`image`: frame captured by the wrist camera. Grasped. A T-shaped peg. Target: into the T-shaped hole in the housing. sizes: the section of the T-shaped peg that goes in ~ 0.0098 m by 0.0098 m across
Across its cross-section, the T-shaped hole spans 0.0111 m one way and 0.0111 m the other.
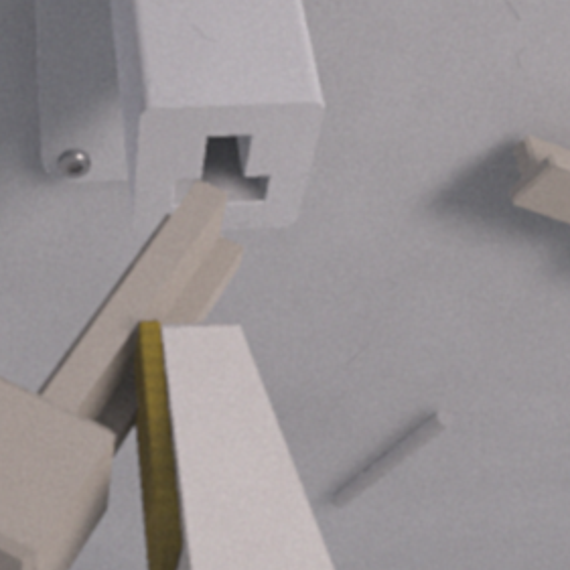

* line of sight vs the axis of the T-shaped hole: 48°
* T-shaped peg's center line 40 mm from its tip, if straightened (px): (255, 539)
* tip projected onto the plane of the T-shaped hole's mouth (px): (201, 155)
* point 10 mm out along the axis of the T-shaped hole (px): (233, 237)
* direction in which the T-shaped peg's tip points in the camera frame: [0.50, -0.74, 0.46]
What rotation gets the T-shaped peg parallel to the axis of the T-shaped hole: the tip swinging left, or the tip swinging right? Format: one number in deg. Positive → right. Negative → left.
-31
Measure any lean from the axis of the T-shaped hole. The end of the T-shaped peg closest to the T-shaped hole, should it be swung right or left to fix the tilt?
It should be swung left.
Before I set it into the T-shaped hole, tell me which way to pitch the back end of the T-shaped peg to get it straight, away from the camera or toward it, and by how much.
Away from the camera by 11°
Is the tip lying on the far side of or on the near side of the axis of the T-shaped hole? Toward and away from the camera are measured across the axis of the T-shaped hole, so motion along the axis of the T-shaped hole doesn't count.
near side
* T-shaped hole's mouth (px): (223, 171)
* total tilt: 33°
